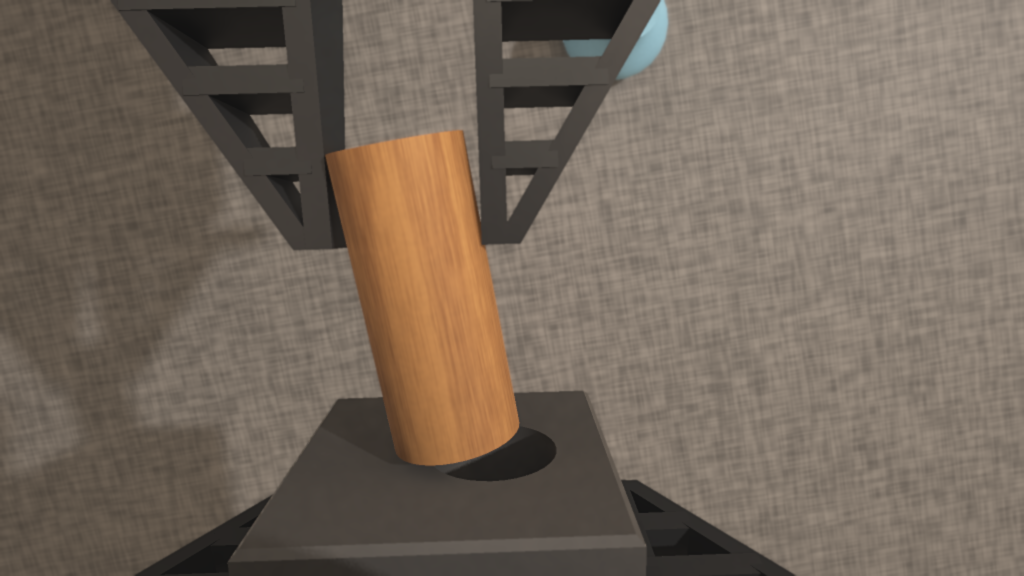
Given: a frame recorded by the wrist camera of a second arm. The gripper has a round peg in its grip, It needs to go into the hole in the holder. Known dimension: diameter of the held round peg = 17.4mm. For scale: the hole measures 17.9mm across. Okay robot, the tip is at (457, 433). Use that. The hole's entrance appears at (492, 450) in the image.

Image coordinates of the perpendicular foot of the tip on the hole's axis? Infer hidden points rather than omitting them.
(492, 431)

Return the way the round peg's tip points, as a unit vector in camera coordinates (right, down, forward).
[0.18, 0.96, 0.21]

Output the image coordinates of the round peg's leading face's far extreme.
(457, 409)

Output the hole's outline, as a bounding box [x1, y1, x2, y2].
[428, 424, 556, 481]

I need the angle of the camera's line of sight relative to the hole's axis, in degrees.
65°

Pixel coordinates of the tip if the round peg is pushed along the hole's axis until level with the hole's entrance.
(458, 452)

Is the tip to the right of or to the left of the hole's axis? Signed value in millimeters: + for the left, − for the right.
+5

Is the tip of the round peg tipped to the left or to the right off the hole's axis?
Right

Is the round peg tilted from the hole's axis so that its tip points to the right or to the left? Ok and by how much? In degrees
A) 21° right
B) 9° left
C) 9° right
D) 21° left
C

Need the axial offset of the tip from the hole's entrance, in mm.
3 mm

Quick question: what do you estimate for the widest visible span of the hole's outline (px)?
128 px

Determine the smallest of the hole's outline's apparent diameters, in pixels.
56 px

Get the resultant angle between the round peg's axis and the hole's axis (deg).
9°
